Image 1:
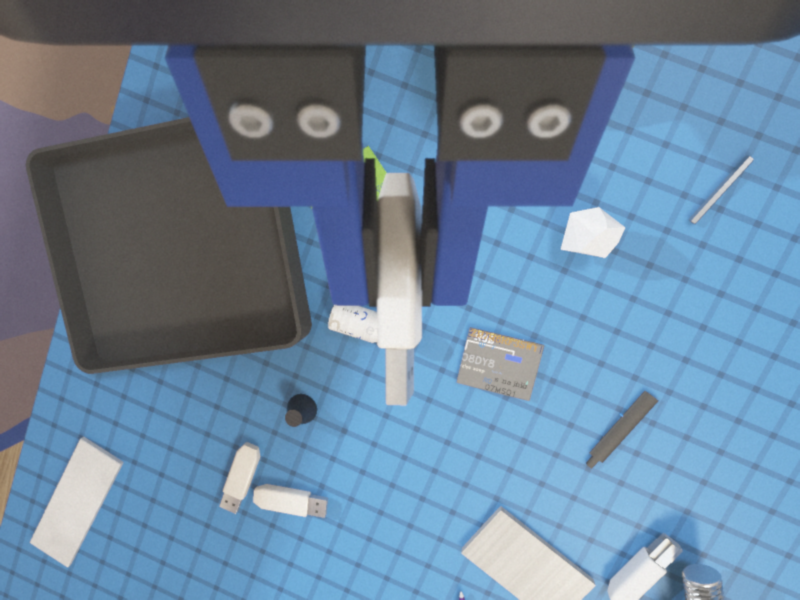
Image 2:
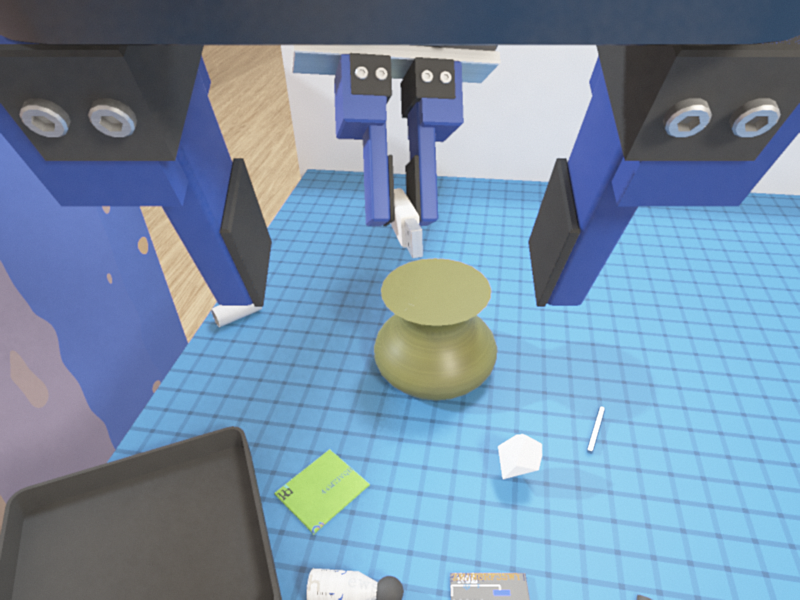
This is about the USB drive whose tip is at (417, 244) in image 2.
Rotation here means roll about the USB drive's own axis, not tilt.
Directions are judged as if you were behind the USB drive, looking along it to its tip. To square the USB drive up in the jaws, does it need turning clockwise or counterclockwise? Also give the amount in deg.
counterclockwise, 8.3°
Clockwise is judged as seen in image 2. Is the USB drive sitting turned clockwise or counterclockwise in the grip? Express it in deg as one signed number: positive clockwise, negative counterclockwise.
-8.3
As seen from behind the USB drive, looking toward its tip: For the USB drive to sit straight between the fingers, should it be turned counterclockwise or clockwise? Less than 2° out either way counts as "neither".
counterclockwise
